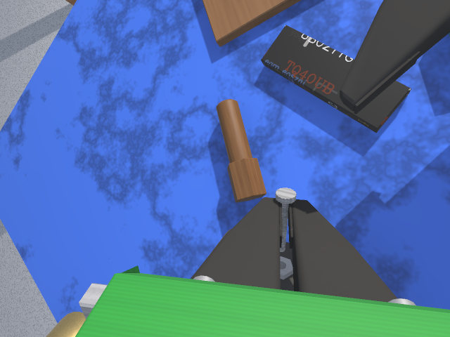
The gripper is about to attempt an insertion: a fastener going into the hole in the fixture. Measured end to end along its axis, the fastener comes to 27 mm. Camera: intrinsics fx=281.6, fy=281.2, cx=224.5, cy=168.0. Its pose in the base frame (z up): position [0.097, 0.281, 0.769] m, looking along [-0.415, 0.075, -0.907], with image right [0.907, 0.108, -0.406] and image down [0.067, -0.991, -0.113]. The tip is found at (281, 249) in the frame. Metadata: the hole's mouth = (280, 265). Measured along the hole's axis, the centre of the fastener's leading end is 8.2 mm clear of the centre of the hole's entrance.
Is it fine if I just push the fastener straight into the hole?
Yes. It's lined up and straight, so guide it straight in.
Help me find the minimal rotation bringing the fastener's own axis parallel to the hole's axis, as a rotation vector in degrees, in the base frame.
[0, 0, 0]
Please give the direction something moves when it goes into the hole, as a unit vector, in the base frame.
[-0.11, -0.83, -0.55]
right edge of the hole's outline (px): (286, 265)
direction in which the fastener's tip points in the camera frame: [0.03, 0.88, 0.48]
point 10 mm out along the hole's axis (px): (282, 246)
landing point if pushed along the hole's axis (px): (279, 264)
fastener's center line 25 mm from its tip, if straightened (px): (285, 197)
